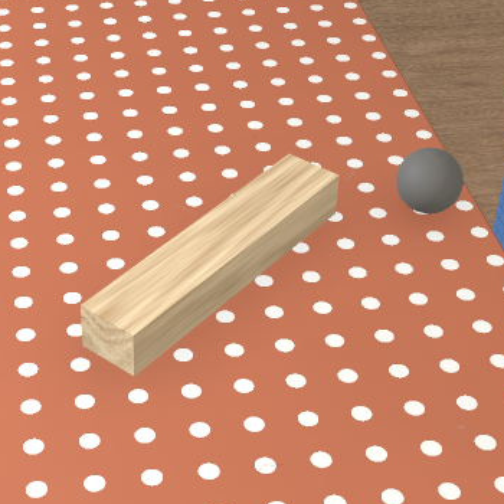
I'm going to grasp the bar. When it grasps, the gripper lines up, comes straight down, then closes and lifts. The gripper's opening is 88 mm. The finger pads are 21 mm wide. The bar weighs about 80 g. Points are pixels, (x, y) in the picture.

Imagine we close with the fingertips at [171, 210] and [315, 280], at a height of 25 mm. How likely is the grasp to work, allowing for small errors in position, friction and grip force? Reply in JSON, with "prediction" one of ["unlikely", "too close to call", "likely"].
{"prediction": "too close to call"}
